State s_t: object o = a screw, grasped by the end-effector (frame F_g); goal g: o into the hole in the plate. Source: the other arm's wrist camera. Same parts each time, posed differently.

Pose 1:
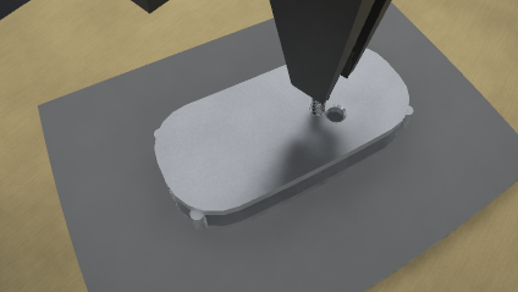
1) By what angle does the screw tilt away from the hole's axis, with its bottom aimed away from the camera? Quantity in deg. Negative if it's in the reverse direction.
0
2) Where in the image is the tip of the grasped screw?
[317, 110]
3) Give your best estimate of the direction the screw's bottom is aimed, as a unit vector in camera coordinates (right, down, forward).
[-0.01, 0.69, 0.72]
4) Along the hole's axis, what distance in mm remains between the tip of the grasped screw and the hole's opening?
0.3 mm

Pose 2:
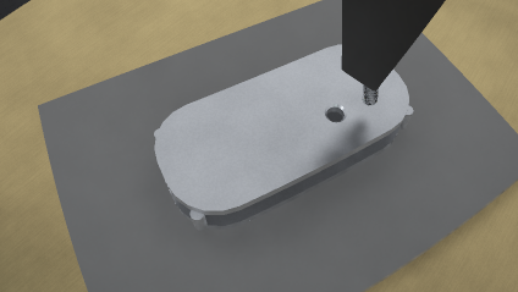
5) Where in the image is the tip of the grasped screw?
[369, 100]
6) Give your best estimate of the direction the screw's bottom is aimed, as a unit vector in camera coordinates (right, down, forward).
[0.14, 0.72, 0.68]
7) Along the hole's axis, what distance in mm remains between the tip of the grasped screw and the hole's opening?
9.2 mm

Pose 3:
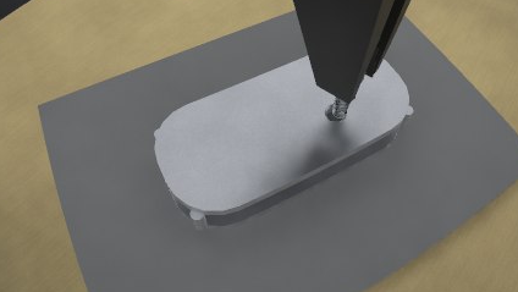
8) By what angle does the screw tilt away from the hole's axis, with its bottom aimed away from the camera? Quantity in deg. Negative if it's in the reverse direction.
-2
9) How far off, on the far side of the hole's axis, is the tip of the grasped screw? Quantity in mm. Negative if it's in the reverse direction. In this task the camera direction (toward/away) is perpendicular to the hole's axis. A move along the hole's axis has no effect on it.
-1.0
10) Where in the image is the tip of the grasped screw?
[339, 112]
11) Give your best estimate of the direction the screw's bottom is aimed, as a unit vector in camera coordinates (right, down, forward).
[-0.02, 0.72, 0.70]
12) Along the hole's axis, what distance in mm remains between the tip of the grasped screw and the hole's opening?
2.4 mm

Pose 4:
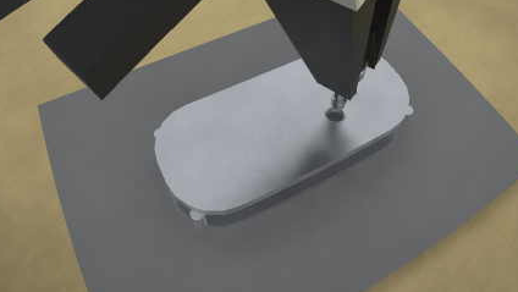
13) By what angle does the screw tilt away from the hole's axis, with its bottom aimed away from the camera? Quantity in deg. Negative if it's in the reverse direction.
3
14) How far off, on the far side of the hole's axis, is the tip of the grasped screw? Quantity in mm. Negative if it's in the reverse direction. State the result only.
0.3
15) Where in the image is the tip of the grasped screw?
[337, 104]
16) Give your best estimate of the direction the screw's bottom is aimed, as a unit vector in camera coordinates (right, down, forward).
[-0.04, 0.64, 0.76]
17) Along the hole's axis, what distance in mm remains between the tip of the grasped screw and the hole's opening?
5.7 mm

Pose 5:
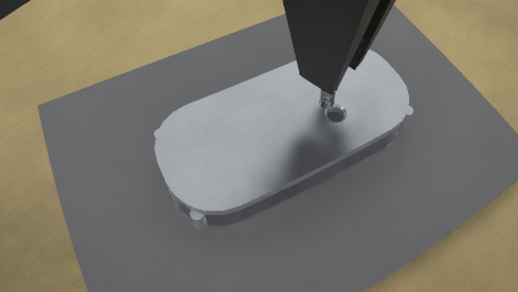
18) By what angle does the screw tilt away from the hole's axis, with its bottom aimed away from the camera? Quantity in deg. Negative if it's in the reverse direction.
-2
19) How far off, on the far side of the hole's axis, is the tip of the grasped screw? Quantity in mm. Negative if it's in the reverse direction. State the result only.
1.8
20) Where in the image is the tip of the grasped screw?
[326, 104]
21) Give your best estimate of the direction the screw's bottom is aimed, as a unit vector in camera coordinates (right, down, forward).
[0.02, 0.73, 0.69]
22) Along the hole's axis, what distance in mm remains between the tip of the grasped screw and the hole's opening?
2.0 mm

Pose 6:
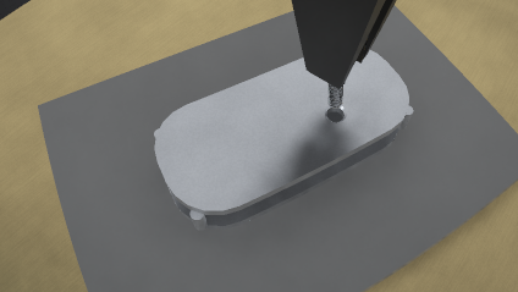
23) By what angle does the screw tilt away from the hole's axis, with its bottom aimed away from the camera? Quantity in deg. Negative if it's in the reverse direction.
-7
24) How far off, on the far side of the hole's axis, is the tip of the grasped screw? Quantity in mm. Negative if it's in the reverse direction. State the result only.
1.1
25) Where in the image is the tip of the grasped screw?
[335, 103]
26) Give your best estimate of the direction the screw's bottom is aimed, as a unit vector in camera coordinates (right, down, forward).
[0.09, 0.79, 0.61]
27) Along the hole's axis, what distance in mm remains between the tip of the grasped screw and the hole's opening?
5.0 mm

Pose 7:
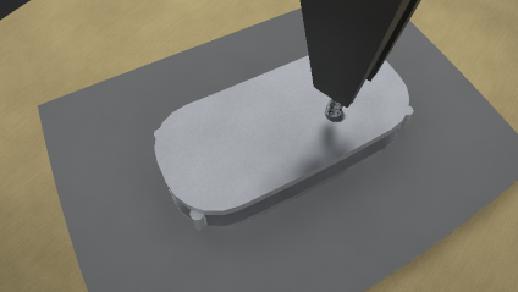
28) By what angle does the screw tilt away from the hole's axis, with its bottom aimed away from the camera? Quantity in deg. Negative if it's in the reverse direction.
2
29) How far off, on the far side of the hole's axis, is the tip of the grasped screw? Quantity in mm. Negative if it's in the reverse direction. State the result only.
-4.0
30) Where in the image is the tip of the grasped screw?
[332, 111]
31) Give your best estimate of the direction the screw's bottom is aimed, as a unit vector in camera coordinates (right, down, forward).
[-0.09, 0.64, 0.76]
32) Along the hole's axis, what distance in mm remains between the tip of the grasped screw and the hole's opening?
6.7 mm

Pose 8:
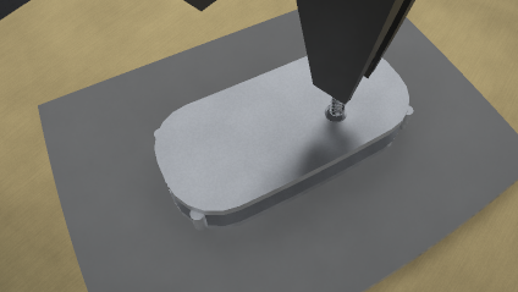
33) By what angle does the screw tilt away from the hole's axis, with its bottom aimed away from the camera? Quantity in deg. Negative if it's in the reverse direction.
0
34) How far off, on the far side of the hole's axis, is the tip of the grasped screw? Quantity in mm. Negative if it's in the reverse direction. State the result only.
0.0
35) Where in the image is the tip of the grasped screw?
[336, 110]
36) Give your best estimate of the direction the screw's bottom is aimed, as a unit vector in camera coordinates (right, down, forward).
[-0.01, 0.69, 0.72]
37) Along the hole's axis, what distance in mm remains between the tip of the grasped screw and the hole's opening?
1.9 mm
